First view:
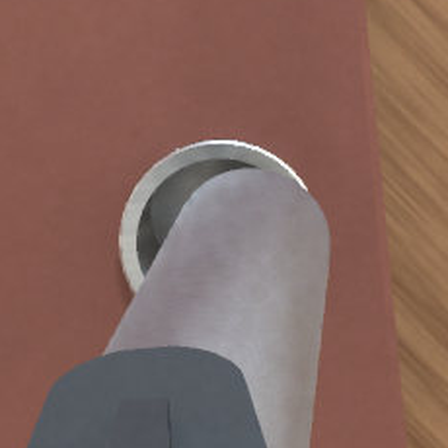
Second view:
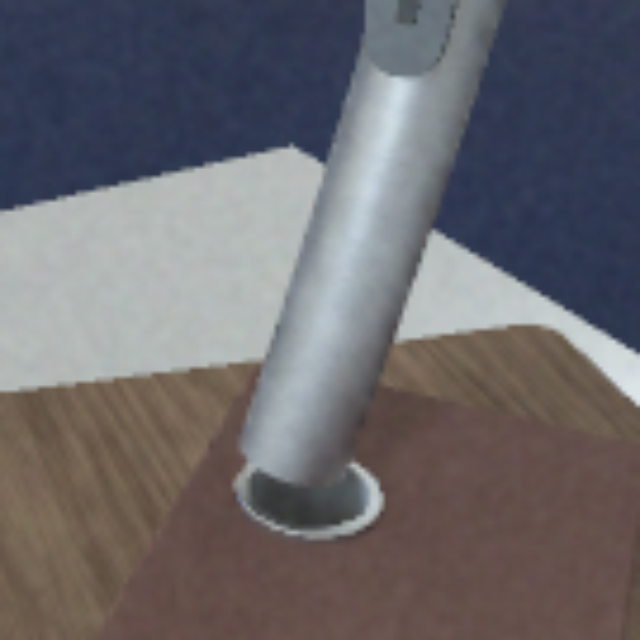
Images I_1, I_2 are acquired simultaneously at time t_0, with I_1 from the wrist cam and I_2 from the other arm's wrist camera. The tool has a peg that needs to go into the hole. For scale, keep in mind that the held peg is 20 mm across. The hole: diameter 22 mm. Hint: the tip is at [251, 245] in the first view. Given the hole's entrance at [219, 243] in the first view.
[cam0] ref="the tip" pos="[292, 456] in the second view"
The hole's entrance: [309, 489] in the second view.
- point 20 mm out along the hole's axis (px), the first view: [221, 264]
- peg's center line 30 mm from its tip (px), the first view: [224, 330]
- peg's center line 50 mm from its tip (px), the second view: [379, 196]
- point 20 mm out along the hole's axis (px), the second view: [323, 394]
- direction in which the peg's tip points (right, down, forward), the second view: [-0.23, 0.90, 0.36]
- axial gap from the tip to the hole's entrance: 6 mm
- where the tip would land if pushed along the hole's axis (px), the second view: [288, 483]
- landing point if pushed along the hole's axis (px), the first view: [249, 240]

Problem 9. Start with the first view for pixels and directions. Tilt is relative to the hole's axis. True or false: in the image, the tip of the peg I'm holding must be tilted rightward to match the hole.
False

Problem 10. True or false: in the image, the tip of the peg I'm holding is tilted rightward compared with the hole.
True

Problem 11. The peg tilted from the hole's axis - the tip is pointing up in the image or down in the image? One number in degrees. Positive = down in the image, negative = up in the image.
-10.0

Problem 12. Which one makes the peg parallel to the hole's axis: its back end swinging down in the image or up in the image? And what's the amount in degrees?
up, 10.0 deg

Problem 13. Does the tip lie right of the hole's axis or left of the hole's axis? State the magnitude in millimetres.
right, 4 mm

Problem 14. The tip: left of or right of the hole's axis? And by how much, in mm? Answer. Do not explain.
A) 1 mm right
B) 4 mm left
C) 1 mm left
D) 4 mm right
D
